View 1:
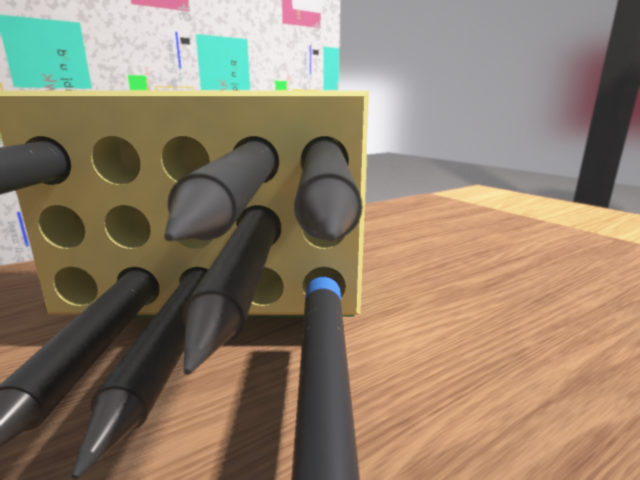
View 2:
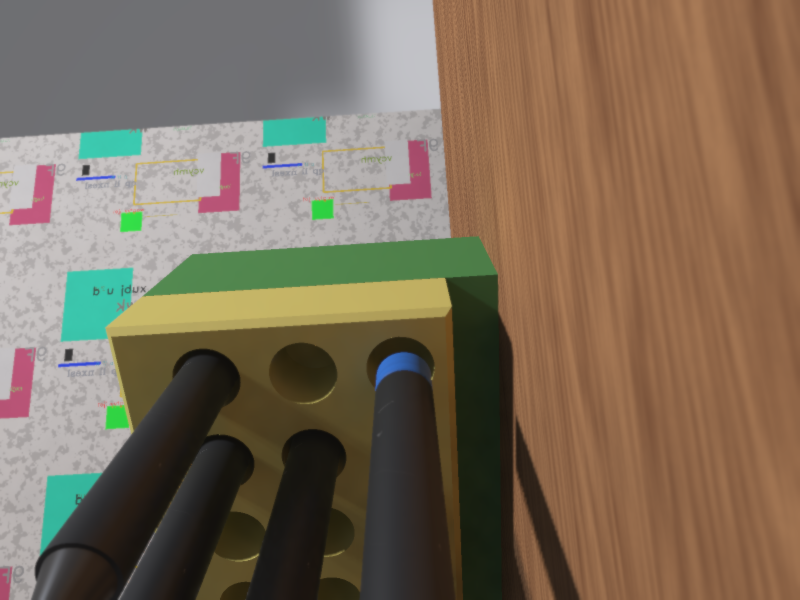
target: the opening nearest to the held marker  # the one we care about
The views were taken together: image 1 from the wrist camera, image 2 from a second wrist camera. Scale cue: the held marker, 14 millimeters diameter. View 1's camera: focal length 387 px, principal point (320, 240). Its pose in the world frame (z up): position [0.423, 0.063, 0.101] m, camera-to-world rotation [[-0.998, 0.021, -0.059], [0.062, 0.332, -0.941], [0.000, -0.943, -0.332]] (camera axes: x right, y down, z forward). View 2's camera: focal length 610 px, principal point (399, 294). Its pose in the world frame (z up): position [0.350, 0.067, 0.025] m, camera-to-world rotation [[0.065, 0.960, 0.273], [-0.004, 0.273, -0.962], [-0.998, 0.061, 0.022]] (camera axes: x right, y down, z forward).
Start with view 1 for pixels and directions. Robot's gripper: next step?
It's lined up and straight, so push it straight in.
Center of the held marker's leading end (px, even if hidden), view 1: (322, 291)
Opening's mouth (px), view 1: (324, 286)
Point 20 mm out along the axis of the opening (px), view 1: (324, 311)
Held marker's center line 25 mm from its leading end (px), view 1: (323, 325)
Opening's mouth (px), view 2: (400, 368)
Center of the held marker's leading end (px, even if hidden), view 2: (403, 375)
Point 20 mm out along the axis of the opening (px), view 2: (400, 406)
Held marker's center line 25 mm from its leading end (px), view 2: (404, 427)
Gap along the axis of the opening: 3.2 mm
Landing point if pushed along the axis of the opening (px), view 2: (403, 370)
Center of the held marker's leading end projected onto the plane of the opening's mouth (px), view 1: (322, 288)
